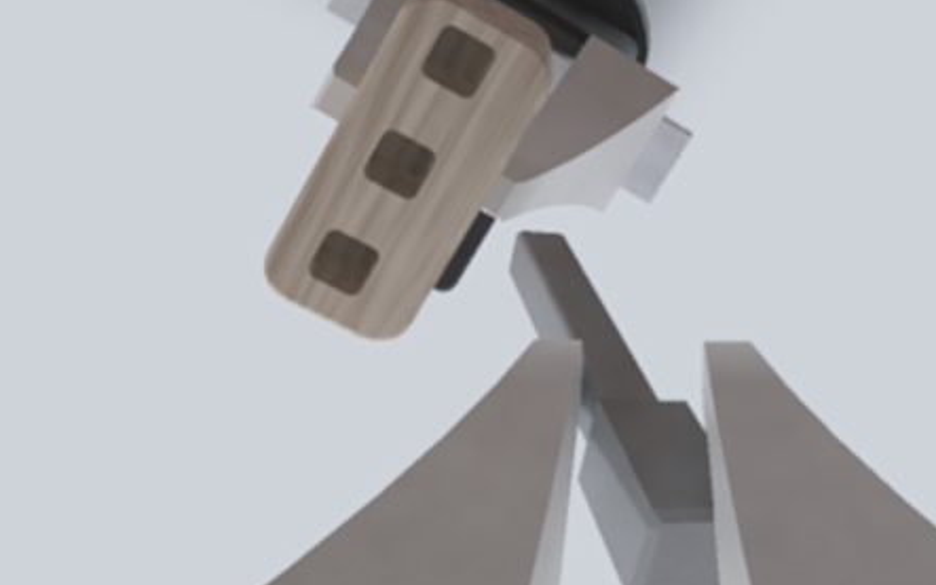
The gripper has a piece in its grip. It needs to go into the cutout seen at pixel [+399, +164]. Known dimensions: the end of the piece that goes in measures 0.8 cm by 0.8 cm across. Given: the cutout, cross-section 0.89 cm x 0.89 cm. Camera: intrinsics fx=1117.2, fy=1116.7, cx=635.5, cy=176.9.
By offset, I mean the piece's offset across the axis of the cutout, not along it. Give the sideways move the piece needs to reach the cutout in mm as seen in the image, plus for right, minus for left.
-23 mm

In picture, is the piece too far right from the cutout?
Yes

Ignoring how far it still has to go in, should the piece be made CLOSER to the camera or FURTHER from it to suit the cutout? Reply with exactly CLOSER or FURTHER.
CLOSER

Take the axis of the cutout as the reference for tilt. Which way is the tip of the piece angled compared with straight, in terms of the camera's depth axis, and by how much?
Toward the camera, 5°

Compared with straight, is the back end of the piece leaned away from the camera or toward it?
Away from the camera

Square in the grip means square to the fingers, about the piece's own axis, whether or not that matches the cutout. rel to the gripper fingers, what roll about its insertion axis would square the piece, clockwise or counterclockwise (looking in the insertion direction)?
counterclockwise

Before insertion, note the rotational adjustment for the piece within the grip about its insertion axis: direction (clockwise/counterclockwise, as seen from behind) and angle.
Counterclockwise, 14°

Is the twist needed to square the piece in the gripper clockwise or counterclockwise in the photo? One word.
counterclockwise

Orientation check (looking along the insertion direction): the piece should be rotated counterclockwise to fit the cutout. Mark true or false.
False

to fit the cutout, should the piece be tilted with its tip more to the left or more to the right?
right
